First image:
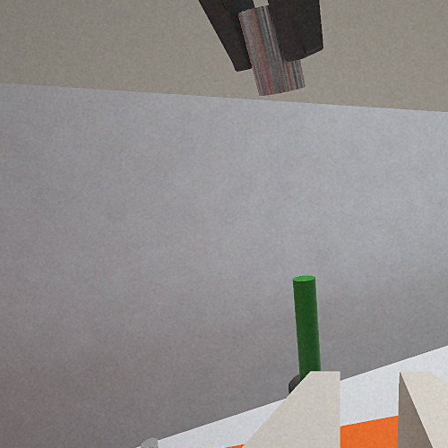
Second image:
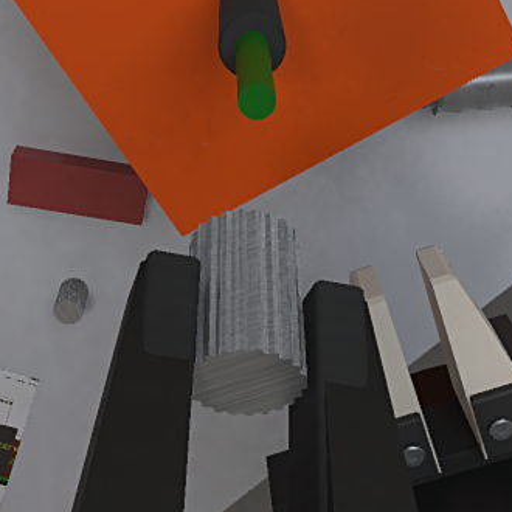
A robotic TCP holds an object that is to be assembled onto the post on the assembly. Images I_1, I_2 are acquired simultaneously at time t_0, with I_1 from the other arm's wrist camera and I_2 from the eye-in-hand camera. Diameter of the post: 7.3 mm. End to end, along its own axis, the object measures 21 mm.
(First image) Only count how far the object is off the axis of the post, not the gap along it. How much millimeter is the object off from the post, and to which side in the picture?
3 mm to the left
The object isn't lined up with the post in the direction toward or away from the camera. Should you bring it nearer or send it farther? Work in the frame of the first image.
Nearer
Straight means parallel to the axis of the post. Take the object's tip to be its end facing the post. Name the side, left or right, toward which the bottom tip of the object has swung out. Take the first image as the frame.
right
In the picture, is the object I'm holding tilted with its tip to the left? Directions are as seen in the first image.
No
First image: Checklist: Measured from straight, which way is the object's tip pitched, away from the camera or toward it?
The tip is pitched 18° away from the camera.
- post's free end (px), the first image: (304, 278)
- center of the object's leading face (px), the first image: (282, 91)
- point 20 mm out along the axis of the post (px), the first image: (299, 216)
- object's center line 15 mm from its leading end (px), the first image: (269, 34)
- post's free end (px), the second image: (257, 102)
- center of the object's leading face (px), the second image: (244, 245)
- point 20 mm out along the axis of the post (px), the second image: (260, 142)
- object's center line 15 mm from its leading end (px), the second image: (245, 341)
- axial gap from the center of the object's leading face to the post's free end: 58 mm
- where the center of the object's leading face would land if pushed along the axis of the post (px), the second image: (239, 96)
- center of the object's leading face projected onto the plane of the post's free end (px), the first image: (295, 277)
